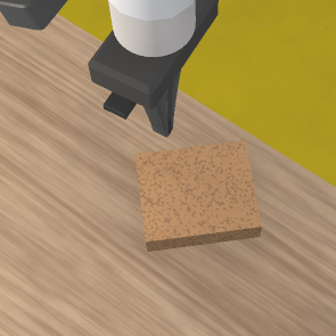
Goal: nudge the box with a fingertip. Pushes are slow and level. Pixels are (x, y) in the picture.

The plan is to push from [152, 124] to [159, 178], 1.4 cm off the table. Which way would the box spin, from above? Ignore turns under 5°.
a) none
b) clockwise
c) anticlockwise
c

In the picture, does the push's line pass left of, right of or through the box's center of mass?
Left of it

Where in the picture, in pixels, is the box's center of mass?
[196, 195]

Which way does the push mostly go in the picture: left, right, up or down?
down
